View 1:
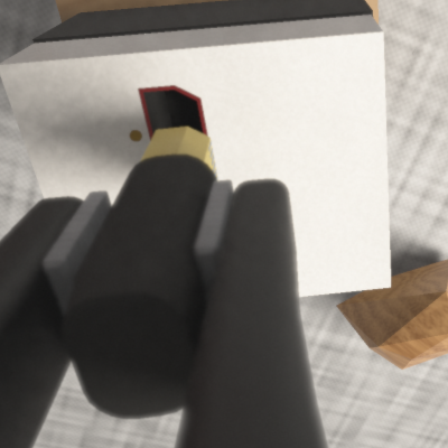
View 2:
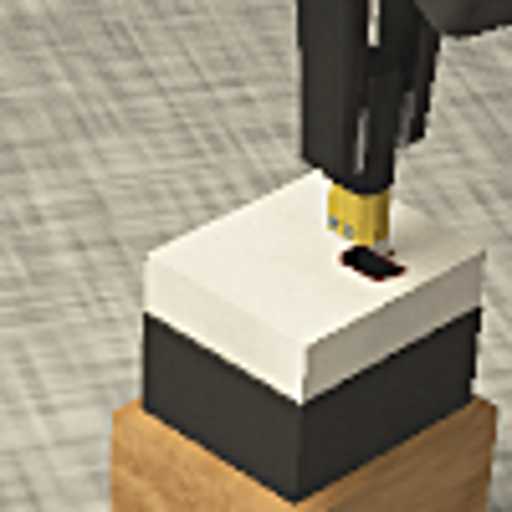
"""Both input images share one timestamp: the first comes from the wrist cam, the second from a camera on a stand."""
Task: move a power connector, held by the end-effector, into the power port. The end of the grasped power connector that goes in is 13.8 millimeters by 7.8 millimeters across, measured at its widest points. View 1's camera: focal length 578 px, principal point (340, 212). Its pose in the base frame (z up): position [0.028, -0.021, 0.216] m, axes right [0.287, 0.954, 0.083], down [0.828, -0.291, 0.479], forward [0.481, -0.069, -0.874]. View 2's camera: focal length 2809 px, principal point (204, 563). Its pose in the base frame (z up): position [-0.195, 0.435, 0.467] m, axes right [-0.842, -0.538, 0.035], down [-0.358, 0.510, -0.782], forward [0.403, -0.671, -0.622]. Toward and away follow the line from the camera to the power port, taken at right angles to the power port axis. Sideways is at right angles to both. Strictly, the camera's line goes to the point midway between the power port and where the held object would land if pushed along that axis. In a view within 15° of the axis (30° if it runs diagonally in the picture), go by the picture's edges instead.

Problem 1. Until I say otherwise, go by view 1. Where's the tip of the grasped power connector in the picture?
(191, 168)
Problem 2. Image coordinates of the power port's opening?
(177, 131)
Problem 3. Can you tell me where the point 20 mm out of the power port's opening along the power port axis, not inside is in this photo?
(154, 183)
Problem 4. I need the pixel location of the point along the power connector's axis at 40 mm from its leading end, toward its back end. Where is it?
(142, 328)
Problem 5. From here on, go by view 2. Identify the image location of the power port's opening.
(370, 264)
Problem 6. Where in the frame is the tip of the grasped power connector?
(353, 231)
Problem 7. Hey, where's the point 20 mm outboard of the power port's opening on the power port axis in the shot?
(376, 188)
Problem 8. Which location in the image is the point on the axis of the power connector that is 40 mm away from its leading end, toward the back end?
(365, 77)
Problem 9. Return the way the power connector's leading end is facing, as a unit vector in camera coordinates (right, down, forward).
[-0.03, 0.76, 0.65]
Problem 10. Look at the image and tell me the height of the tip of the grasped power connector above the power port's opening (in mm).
8 mm
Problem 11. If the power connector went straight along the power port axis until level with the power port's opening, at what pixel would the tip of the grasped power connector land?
(351, 262)
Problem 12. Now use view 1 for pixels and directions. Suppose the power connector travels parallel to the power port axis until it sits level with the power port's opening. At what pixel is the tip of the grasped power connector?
(198, 148)
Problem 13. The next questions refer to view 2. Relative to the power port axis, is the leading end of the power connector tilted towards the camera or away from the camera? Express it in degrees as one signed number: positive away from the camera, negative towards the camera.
2.1
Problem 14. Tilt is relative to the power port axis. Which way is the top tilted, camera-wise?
Toward the camera.
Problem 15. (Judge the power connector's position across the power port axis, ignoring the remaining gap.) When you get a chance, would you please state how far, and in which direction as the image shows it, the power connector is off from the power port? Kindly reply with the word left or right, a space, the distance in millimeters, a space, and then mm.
left 4 mm
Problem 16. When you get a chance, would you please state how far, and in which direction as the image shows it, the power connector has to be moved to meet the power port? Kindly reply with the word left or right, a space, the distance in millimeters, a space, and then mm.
right 4 mm
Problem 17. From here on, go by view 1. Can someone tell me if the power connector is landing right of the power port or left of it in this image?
It's landing right of it.
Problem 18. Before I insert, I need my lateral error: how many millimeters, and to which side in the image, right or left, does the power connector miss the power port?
4 mm, right
